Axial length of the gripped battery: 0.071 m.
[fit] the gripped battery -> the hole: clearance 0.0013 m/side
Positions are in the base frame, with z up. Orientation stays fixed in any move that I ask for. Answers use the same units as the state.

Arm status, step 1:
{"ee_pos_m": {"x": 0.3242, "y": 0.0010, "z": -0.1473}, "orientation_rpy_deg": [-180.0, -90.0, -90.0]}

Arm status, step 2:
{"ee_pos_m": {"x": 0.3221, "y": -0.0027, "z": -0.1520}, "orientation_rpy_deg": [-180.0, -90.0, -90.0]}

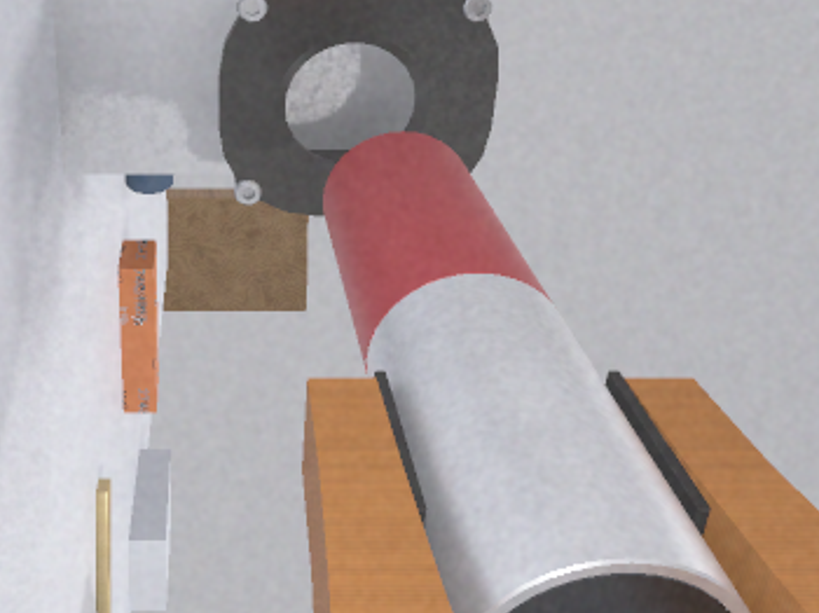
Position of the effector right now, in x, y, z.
{"x": 0.3221, "y": -0.0027, "z": -0.1520}
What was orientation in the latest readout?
[-180.0, -90.0, -90.0]
